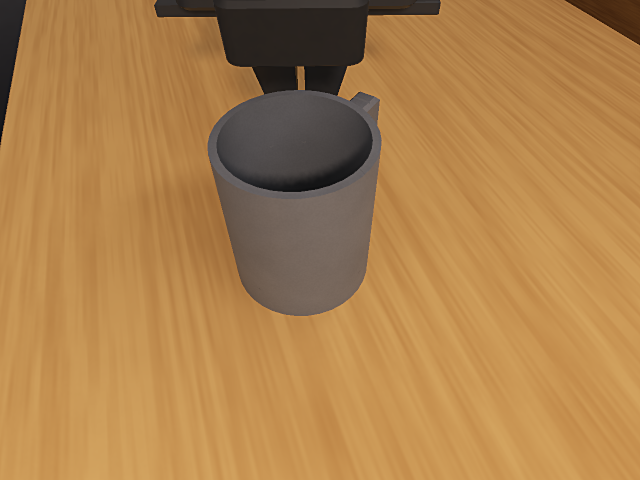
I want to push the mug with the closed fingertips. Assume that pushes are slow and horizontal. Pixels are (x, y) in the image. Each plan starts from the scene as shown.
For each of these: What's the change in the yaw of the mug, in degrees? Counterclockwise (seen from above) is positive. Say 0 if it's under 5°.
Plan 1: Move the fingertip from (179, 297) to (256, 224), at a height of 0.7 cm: -43
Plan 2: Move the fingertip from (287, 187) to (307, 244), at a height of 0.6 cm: 0
